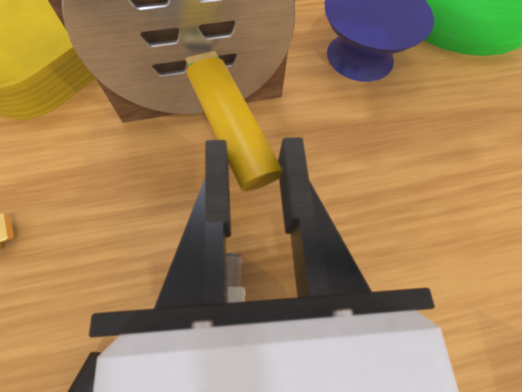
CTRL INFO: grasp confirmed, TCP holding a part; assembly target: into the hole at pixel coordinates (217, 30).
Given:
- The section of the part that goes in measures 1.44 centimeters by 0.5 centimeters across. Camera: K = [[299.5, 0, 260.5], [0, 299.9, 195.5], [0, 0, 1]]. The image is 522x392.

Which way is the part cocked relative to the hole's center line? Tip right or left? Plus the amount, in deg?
left, 11°
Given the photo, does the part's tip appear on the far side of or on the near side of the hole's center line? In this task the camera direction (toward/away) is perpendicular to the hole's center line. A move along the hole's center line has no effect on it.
far side
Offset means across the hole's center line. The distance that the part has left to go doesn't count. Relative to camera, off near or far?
Far
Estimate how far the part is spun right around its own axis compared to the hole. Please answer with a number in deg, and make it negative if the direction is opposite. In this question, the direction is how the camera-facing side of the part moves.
3
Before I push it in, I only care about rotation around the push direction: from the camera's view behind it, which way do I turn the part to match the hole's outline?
Counterclockwise
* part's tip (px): [200, 58]
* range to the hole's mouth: 15.2 cm
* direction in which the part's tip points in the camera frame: [-0.41, -0.83, 0.37]
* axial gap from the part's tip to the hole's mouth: 0.0038 m
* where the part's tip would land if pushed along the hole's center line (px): [199, 52]
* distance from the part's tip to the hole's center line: 0.0139 m
